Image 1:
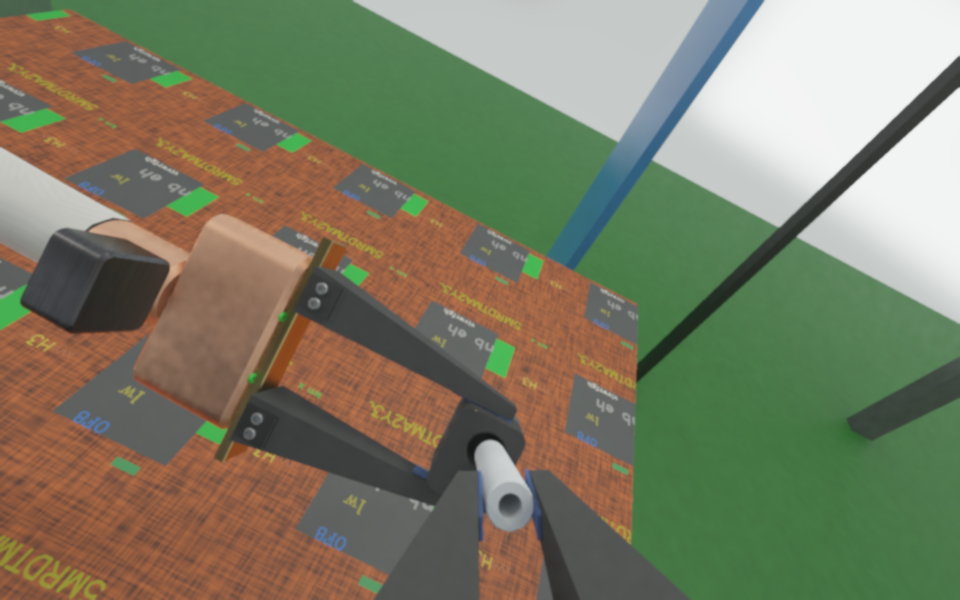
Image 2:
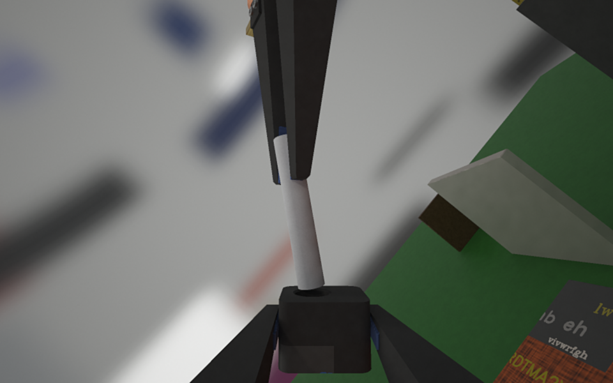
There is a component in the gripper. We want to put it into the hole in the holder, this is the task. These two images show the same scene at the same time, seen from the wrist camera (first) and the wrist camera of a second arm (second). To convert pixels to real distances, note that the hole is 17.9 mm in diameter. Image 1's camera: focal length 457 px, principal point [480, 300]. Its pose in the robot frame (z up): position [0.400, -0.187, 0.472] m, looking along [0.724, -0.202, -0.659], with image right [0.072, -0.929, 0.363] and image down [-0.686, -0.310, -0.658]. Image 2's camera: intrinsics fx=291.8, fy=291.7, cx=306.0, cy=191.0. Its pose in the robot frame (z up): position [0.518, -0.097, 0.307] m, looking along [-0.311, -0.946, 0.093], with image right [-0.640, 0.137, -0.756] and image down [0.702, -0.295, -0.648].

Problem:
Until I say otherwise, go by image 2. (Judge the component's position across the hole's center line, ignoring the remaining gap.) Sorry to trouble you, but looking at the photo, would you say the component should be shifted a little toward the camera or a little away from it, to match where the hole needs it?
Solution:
toward
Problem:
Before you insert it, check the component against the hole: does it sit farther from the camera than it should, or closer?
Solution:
Farther
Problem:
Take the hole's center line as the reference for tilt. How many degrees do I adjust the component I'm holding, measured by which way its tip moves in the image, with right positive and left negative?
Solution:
-9.8°
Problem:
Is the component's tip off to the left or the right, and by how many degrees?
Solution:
The right, 9.8°
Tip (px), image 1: [490, 456]
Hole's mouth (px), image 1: [485, 452]
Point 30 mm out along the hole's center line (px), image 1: [487, 478]
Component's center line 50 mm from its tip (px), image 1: [500, 481]
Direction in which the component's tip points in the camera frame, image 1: [-0.05, 0.16, 0.99]
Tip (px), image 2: [311, 285]
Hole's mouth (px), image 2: [312, 292]
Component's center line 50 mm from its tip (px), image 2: [295, 191]
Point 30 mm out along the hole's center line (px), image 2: [312, 233]
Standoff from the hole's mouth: 2.8 mm
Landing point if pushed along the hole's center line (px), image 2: [311, 291]
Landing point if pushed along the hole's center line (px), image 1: [490, 454]
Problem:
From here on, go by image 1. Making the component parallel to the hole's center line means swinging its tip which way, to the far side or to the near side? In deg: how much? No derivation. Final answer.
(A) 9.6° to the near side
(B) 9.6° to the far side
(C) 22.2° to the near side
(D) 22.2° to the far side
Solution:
A
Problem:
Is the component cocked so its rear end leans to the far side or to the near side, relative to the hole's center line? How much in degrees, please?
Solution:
Near side, 9.6°
